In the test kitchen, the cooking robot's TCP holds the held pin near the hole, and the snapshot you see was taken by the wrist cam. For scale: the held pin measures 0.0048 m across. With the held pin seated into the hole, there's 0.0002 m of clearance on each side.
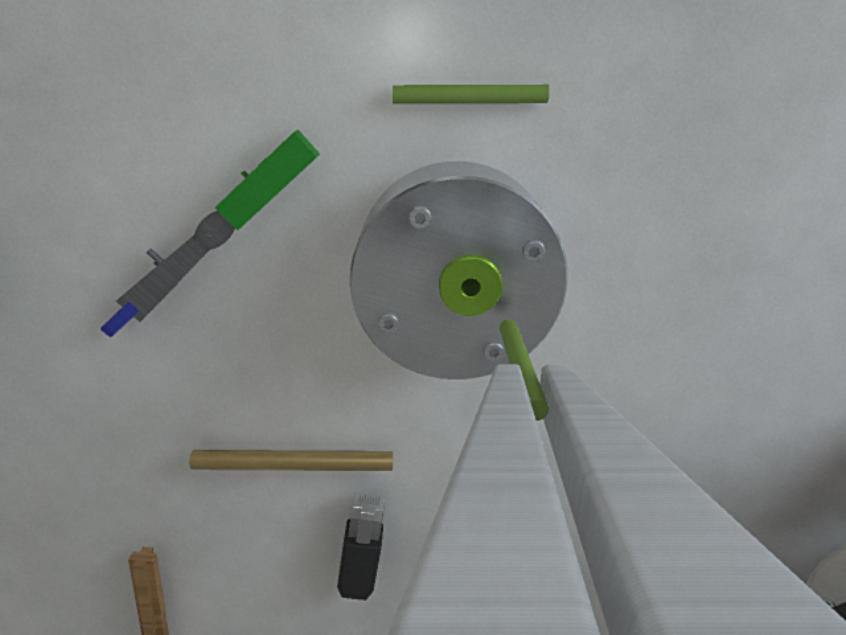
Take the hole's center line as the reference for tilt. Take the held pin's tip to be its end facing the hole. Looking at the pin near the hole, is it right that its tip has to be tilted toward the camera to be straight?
Yes
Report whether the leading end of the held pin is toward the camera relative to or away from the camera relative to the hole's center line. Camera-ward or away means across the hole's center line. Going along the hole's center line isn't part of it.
away
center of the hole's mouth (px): (470, 287)
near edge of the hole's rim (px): (468, 279)
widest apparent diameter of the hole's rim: 19 px
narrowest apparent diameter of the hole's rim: 18 px
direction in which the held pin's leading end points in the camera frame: [0.00, -0.38, 0.93]
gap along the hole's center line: 5.4 mm
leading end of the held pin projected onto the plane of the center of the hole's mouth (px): (505, 318)
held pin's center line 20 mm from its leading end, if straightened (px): (519, 364)
